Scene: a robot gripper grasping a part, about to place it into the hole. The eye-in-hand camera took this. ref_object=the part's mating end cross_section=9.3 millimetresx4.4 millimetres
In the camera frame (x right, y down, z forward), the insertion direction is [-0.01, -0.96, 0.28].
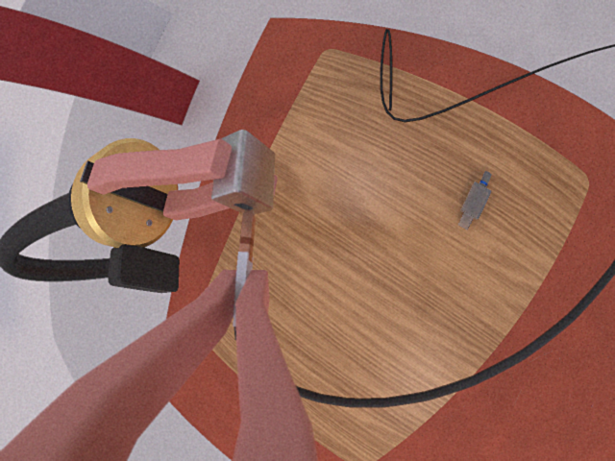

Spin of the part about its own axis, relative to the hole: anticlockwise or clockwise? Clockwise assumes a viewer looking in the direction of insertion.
Clockwise
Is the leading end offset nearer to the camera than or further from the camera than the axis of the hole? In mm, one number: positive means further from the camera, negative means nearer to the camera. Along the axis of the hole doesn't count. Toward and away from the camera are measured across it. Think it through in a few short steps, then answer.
Leading end at (250, 212), hole at (244, 206)
Gap along the axis ≈ 1.0 mm
Pushed straight in, it lands at (250, 209)
Its miss has a component of 2.6 px further from the camera
Scale that way ≈ 0.83 px/mm
Offset = 2.6 / 0.83 = 3.1 mm
Answer: 3.1
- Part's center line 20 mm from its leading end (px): (245, 257)
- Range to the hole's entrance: 12.0 cm
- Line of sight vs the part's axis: 73 deg
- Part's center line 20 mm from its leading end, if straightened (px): (248, 257)
